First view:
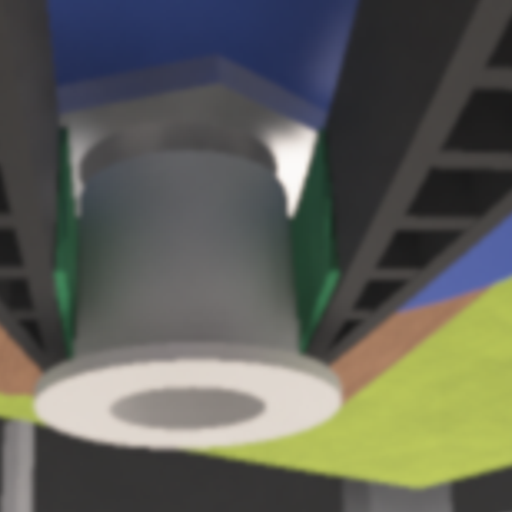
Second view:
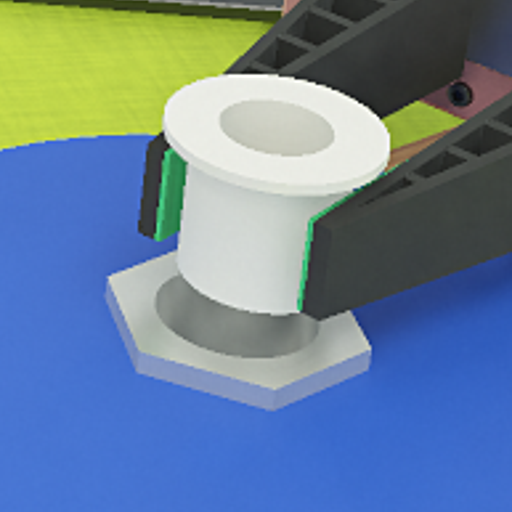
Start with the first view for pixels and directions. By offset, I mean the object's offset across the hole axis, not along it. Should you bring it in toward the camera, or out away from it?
Out away from it
